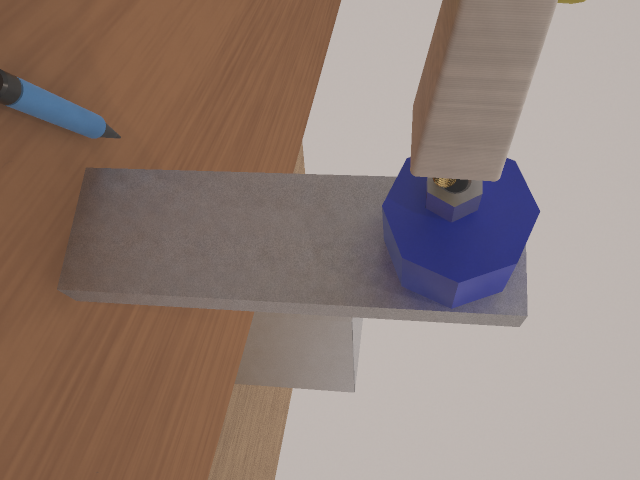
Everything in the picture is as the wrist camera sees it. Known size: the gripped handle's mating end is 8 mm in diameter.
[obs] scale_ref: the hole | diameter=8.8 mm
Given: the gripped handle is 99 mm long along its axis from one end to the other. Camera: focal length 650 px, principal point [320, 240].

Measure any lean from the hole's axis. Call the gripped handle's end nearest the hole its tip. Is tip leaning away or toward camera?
toward
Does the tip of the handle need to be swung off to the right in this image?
Yes.
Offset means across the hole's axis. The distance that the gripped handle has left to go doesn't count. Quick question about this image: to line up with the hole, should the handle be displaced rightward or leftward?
It should be displaced rightward.
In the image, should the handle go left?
No
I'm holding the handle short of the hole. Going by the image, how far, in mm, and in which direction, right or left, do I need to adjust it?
3.4 mm, right
